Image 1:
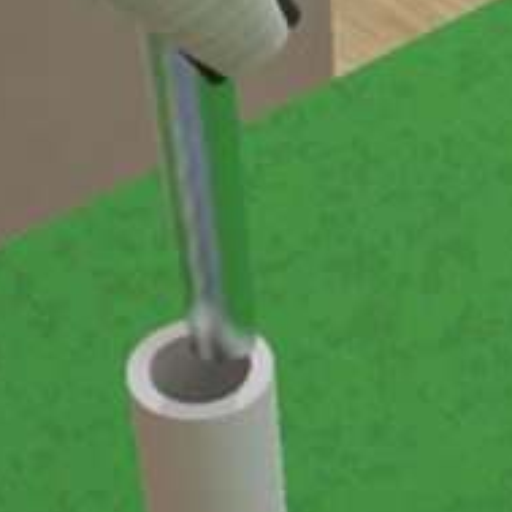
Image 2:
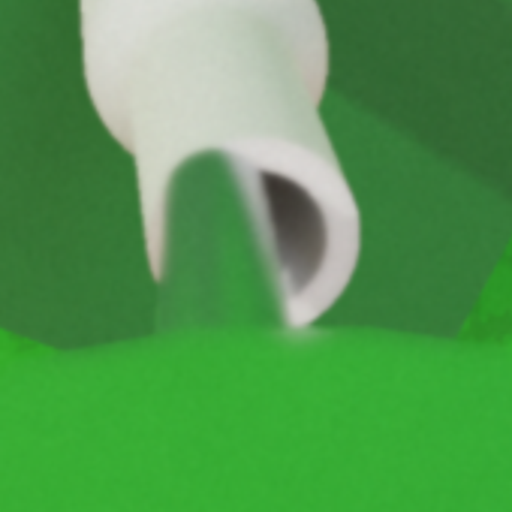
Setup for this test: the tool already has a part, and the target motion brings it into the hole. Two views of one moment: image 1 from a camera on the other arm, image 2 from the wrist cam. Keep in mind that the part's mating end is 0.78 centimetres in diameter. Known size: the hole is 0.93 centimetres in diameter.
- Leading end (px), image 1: [223, 339]
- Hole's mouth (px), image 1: [199, 367]
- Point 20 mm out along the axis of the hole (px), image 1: [179, 191]
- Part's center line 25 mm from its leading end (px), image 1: [194, 106]
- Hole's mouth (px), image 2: [254, 240]
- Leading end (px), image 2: [214, 197]
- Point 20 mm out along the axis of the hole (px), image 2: [291, 382]
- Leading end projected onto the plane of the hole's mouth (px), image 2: [214, 195]
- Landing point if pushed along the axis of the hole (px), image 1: [224, 342]
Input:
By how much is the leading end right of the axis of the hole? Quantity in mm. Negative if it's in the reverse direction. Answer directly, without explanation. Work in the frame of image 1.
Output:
2
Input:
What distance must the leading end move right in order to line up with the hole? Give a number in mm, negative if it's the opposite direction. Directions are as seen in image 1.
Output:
-2
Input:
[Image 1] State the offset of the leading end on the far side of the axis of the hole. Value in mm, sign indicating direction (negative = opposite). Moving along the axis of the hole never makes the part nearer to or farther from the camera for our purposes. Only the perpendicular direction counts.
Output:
3
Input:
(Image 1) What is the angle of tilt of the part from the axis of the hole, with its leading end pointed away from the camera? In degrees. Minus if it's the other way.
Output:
-3
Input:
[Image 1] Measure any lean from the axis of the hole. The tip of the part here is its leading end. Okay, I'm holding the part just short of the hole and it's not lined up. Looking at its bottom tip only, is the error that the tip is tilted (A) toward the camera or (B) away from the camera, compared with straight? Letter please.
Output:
A
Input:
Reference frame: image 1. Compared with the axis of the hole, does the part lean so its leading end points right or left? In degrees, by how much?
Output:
Right, 1°
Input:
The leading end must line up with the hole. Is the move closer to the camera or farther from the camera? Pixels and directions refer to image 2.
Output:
Farther
